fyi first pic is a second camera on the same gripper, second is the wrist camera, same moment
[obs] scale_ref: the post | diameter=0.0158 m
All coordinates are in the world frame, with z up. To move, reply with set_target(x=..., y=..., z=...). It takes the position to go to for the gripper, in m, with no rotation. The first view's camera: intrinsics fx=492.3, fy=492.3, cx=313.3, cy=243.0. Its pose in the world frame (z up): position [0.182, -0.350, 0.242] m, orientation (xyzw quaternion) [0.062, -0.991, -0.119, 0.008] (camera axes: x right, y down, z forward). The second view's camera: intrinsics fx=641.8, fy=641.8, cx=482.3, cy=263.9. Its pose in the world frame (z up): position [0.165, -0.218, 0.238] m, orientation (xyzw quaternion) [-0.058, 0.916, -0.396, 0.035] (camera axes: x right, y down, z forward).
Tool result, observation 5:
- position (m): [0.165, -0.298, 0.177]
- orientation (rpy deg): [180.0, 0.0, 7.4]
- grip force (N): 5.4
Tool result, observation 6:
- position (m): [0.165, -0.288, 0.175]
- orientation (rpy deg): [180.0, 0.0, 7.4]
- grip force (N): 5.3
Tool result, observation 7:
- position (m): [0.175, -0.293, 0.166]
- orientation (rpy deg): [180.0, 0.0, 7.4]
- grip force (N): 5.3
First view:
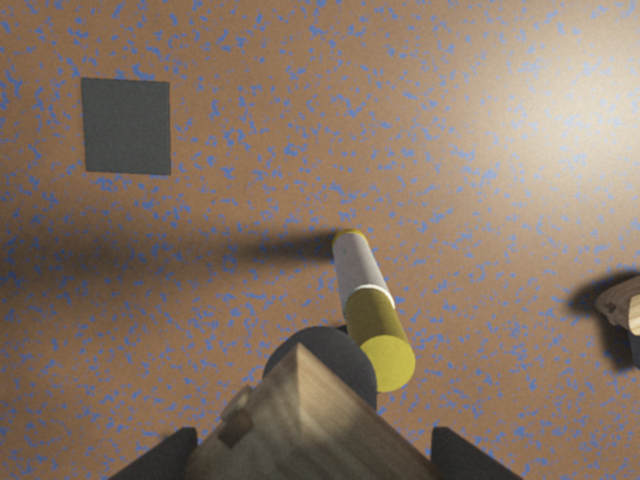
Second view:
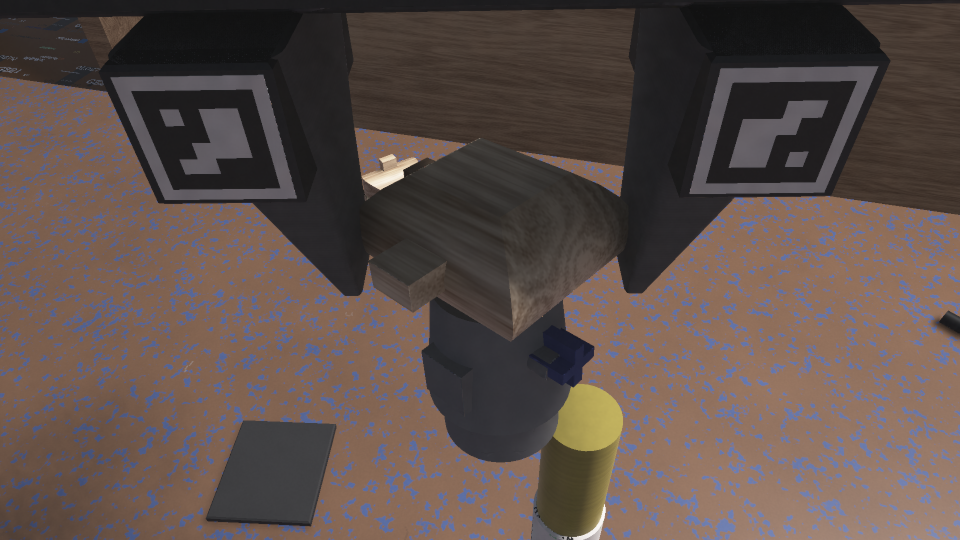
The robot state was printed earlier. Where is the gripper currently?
[0.175, -0.293, 0.166]
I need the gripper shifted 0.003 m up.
set_target(x=0.175, y=-0.293, z=0.169)
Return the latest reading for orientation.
[180.0, 0.0, 7.4]
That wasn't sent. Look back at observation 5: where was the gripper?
[0.165, -0.298, 0.177]
